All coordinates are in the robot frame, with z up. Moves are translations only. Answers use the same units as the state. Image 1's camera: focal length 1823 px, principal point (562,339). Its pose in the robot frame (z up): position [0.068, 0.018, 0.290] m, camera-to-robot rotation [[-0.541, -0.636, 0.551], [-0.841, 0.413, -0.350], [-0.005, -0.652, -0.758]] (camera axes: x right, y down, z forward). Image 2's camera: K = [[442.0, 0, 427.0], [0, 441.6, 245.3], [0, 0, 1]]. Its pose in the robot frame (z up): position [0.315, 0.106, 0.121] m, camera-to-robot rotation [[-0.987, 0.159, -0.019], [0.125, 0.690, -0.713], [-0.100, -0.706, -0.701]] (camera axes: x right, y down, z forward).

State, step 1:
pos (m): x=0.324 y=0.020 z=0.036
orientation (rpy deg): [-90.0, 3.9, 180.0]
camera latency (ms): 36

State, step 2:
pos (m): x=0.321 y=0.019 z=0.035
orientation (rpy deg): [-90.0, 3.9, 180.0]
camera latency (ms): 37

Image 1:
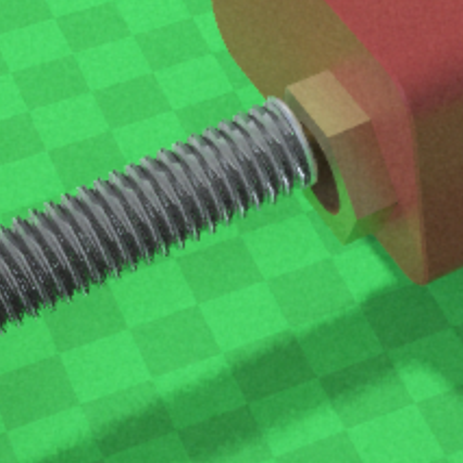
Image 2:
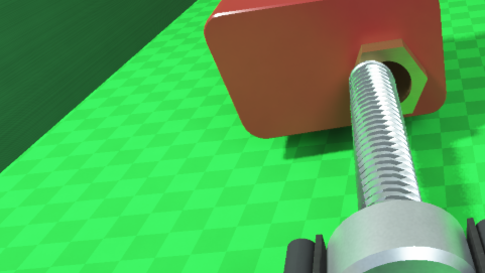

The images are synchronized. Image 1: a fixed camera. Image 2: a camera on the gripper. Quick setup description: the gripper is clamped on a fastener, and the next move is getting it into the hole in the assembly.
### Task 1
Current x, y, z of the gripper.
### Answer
x=0.321 y=0.019 z=0.035
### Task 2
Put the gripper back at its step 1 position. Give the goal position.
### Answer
x=0.324 y=0.020 z=0.036
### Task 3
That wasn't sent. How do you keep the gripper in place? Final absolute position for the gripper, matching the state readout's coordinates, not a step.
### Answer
x=0.321 y=0.019 z=0.035
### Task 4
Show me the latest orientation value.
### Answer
[-90.0, 3.9, 180.0]
